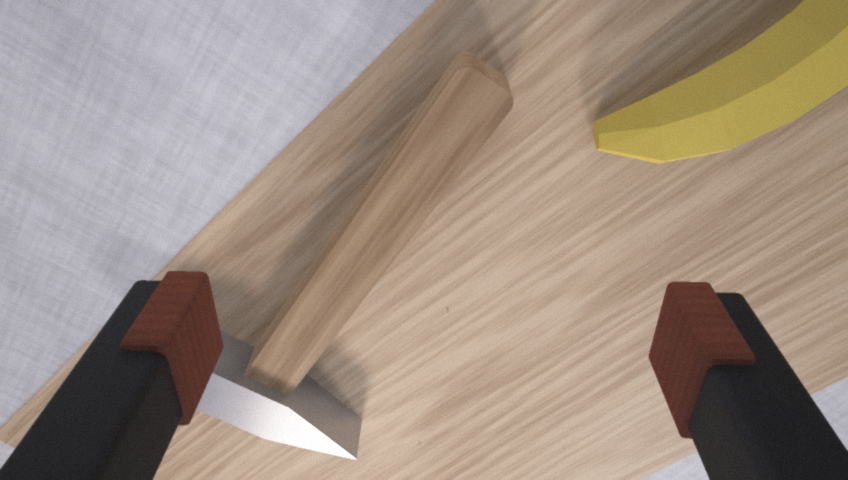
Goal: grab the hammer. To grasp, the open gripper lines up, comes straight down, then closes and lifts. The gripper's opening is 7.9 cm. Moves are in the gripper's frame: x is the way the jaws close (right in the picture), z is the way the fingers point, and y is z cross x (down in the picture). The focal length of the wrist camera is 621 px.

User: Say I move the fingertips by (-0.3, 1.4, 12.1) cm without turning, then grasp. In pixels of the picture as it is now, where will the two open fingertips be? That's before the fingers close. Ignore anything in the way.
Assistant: (320, 130) and (542, 133)

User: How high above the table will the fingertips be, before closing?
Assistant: 2.4 cm

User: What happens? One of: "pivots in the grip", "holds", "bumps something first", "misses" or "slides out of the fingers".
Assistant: misses

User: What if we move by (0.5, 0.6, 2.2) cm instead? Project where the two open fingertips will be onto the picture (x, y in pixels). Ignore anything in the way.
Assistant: (273, 270) and (642, 278)

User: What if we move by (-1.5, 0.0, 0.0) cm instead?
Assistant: (135, 309) and (572, 319)
